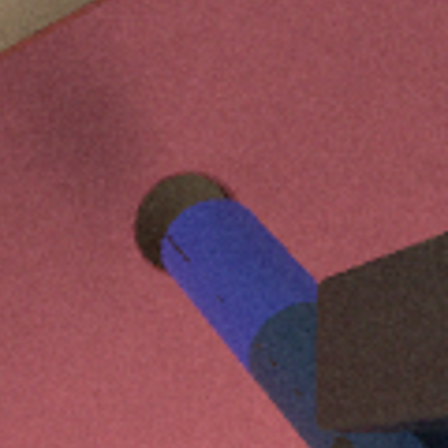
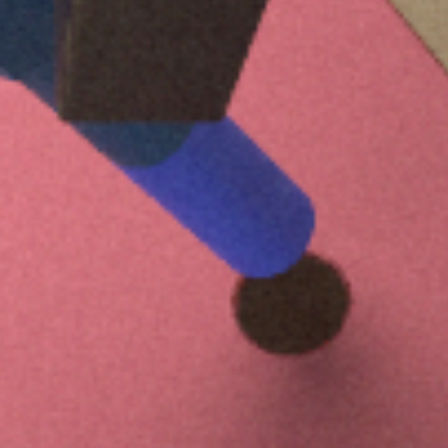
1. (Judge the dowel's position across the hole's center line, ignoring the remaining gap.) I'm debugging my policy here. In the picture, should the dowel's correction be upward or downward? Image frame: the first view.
Upward

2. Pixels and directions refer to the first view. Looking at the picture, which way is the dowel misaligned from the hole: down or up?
Down

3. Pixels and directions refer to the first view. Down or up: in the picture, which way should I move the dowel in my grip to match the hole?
up

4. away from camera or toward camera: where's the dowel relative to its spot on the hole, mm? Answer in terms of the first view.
toward camera, 1 mm

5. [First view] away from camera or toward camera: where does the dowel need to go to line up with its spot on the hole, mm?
away from camera, 1 mm

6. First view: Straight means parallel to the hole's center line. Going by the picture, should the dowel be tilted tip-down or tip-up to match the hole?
tip-down

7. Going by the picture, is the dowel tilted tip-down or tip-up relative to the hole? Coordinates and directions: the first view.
tip-up
